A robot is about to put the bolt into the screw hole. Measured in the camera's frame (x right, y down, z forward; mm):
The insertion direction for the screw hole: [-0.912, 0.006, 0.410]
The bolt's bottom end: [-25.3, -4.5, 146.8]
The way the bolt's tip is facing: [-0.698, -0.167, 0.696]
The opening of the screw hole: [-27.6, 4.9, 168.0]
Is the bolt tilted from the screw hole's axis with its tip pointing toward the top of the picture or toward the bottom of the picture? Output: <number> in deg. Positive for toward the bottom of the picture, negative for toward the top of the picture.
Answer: -10
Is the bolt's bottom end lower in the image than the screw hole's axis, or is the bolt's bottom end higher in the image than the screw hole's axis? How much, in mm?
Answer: higher, 9.4 mm
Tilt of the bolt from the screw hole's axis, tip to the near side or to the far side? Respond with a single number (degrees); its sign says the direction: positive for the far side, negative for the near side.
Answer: 21
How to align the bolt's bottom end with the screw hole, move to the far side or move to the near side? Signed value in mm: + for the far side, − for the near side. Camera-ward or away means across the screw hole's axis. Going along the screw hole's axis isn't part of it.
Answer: 18.4
